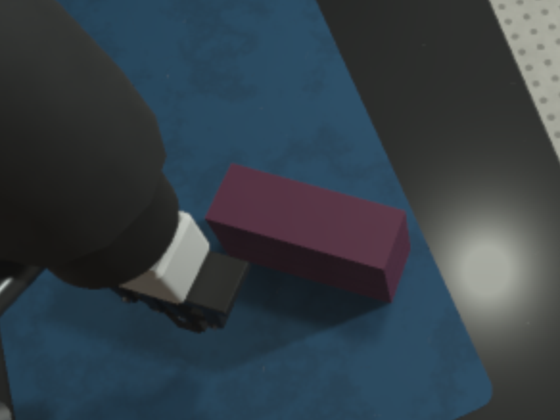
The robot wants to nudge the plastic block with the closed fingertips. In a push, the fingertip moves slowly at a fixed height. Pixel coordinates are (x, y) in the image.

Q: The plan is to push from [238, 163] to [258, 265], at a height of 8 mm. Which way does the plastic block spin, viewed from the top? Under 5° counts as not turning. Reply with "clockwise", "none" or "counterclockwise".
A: counterclockwise
